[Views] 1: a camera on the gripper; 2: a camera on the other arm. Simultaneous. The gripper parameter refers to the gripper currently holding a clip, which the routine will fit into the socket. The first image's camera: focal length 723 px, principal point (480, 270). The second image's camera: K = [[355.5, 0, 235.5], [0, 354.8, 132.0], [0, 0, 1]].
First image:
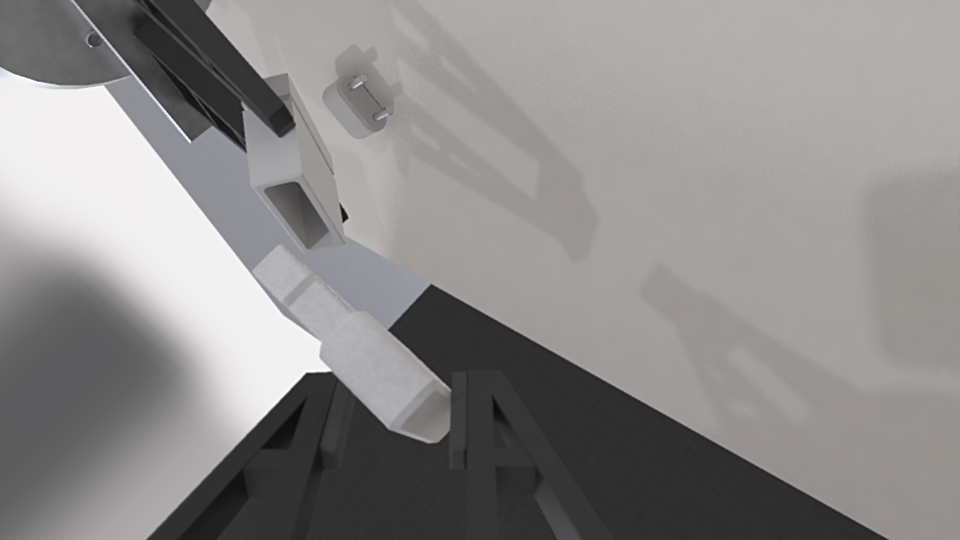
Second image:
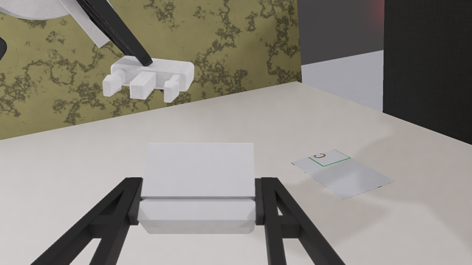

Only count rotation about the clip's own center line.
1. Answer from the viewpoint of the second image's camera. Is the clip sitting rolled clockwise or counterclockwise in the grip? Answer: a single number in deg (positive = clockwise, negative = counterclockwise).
10
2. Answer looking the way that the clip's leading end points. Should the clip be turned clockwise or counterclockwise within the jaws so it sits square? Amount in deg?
Clockwise, 10°
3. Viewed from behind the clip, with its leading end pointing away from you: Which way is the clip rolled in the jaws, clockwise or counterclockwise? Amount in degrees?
Counterclockwise, 10°
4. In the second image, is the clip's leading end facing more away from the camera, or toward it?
Toward
